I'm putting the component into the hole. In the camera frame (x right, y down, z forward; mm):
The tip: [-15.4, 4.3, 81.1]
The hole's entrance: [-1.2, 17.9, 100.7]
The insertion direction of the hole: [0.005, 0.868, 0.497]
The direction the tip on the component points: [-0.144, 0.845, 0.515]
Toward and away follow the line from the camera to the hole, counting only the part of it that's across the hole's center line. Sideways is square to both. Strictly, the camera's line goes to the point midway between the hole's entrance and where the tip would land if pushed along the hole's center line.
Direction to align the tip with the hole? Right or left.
right
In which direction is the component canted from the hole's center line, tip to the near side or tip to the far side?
far side
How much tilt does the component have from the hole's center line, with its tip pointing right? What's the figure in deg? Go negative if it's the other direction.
-8
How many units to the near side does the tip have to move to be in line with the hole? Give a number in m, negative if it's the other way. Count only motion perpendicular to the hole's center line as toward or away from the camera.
-0.0085
